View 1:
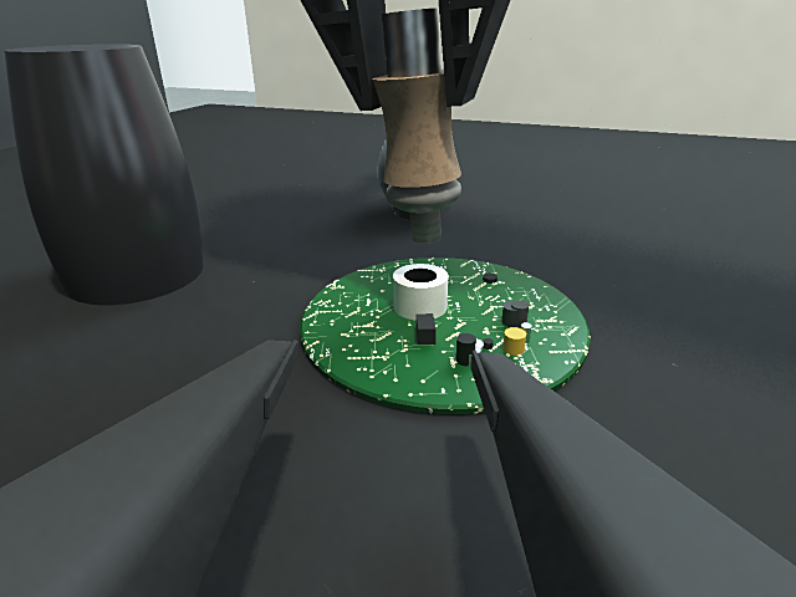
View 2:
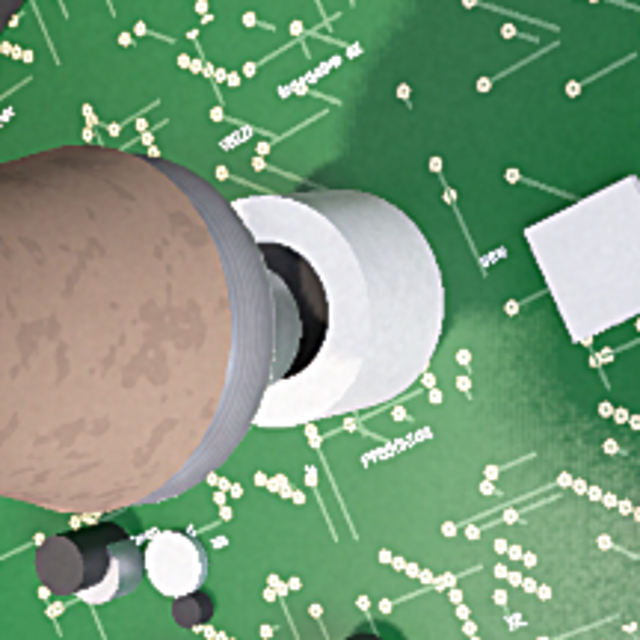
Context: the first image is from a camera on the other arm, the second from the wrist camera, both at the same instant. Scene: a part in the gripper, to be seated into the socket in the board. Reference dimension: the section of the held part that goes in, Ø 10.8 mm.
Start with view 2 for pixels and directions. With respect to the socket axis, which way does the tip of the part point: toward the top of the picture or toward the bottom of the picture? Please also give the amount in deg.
5° down

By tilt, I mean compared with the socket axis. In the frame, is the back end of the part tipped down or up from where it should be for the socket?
up

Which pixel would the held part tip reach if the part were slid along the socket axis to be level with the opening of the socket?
(323, 315)

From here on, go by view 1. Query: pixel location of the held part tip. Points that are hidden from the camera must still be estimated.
(426, 238)

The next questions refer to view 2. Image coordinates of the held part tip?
(245, 329)

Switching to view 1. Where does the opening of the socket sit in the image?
(420, 275)

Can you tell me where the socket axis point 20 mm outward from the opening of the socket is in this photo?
(421, 223)

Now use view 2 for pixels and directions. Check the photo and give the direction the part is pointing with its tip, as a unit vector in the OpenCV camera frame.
[0.61, 0.00, 0.79]

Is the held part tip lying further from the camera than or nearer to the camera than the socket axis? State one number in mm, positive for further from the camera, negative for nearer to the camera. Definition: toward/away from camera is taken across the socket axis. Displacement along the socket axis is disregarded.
-5.4

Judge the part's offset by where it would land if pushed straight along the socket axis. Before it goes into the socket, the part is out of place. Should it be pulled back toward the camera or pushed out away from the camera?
Pushed out

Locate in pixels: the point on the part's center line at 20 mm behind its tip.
(98, 329)

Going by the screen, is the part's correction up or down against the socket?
The correction is up on the screen.

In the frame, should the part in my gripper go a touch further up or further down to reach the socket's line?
up

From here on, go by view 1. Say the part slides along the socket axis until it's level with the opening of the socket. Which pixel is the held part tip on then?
(426, 269)

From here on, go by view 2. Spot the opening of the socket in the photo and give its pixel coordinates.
(267, 311)

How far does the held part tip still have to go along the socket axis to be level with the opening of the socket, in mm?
12.3 mm

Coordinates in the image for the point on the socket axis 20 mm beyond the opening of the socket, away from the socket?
(134, 333)
